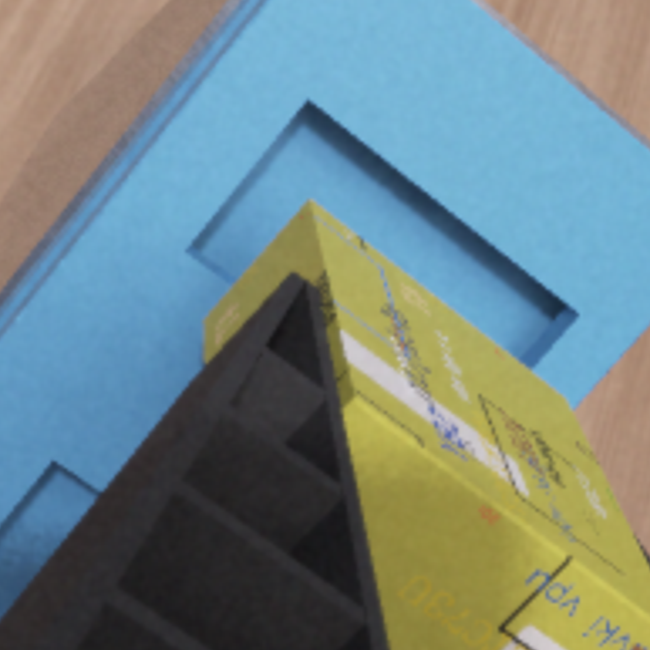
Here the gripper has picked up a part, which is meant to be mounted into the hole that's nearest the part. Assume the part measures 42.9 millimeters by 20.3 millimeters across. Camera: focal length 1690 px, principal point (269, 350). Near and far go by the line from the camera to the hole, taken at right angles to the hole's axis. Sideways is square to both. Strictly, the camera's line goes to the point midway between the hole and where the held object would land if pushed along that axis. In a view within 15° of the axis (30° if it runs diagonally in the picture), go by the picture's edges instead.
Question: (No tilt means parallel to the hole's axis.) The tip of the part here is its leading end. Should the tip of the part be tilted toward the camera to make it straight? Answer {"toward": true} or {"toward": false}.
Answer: {"toward": false}
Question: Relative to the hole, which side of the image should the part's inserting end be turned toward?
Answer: Left
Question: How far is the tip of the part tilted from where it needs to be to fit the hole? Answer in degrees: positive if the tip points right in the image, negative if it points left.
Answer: +3.7°
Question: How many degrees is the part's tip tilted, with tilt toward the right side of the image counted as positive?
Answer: 3.7°
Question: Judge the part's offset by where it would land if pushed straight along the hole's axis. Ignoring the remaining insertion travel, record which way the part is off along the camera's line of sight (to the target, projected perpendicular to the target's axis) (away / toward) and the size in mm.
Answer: Away, 3.1 mm
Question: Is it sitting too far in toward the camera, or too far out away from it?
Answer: Too far out away from it
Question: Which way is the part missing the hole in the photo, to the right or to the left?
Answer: It's missing it to the left.
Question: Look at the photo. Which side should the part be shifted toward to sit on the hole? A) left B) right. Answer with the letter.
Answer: B
